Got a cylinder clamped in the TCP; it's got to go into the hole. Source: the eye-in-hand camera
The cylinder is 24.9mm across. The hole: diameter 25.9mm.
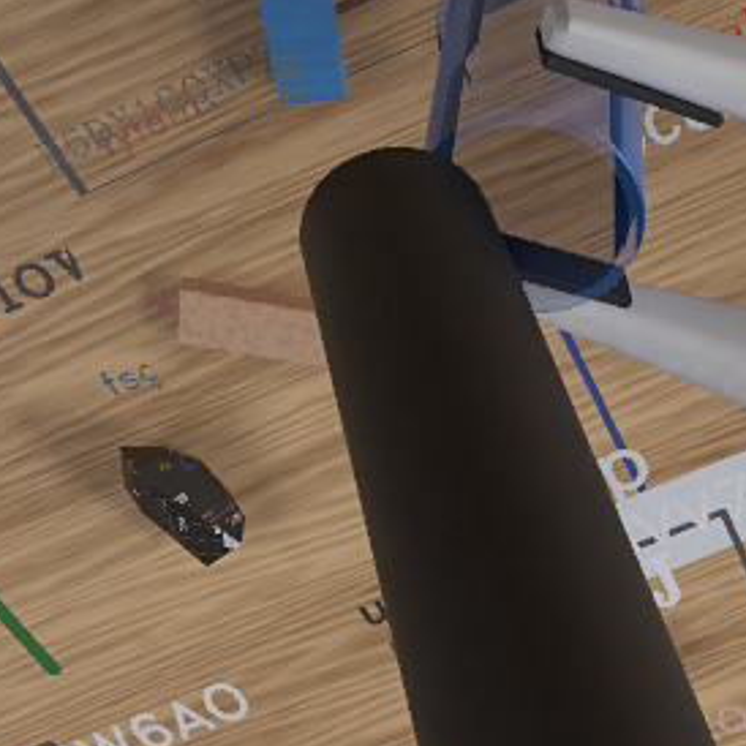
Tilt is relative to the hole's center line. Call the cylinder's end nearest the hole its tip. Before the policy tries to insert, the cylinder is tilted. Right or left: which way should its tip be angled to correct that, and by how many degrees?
Right, 14 degrees

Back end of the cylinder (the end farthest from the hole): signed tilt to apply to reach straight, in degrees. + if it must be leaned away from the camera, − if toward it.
4°

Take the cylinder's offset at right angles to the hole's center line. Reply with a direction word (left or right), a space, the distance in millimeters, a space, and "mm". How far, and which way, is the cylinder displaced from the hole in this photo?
left 17 mm
